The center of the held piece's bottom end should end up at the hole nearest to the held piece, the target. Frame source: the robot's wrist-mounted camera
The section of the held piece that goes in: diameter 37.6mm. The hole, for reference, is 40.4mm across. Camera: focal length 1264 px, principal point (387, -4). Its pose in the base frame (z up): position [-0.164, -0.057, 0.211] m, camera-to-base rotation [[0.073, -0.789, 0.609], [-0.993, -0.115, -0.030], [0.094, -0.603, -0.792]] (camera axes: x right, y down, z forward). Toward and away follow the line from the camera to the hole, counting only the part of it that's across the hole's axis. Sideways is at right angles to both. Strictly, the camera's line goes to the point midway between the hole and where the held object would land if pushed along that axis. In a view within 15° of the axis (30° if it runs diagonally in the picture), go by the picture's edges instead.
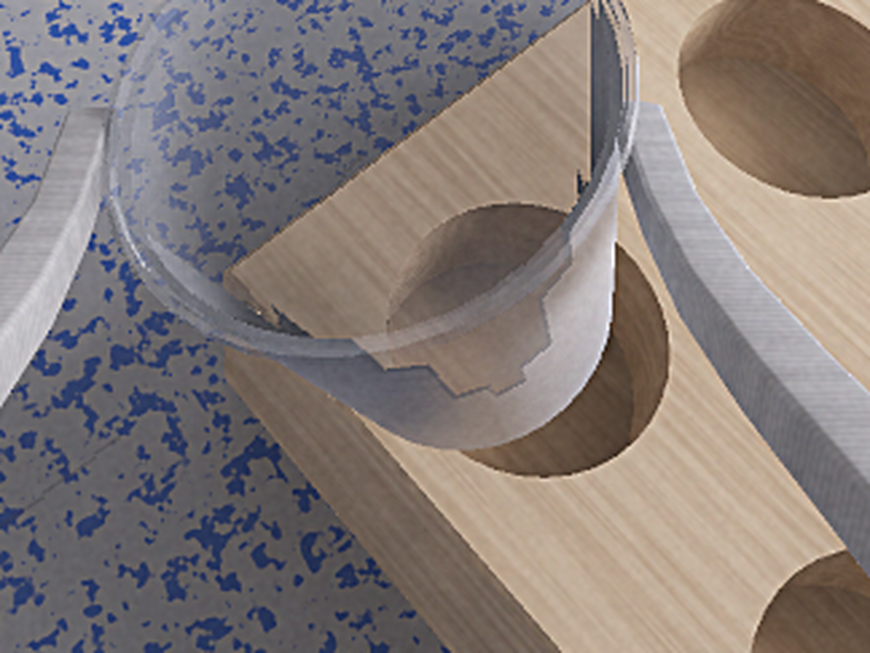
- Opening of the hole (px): (529, 331)
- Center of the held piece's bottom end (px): (465, 303)
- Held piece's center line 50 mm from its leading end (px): (360, 97)
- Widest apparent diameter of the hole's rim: 293 px
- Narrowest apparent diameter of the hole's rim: 261 px
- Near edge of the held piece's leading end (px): (413, 443)
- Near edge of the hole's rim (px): (478, 462)
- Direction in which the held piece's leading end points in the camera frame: [0.26, 0.60, 0.76]
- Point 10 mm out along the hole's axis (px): (542, 302)
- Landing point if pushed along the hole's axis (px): (450, 349)

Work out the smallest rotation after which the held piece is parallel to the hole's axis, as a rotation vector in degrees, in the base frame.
[20, 1, 0]

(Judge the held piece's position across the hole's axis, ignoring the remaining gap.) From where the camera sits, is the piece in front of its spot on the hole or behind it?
in front

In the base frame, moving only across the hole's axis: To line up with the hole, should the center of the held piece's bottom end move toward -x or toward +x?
+x

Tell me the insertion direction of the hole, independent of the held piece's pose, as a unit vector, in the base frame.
[0.00, 0.00, -1.00]

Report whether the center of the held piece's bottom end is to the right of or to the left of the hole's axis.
Left

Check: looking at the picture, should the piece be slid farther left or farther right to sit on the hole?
Farther right

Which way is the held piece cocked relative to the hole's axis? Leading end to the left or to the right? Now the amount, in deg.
Right, 18.8°

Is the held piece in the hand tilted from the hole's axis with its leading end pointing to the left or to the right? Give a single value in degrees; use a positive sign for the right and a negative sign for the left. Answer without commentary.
18.8

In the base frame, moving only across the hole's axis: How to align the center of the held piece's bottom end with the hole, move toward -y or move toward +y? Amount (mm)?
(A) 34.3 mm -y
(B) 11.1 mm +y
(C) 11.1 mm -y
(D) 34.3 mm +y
C
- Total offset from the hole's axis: 11.8 mm
